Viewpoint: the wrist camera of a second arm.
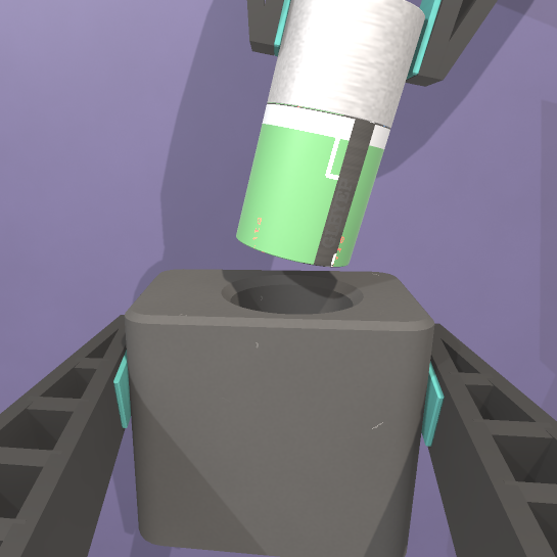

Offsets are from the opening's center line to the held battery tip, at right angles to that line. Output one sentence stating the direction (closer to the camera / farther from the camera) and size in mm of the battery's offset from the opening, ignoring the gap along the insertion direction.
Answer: The battery is 7 mm farther from the camera.
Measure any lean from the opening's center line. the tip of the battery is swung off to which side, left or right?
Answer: left
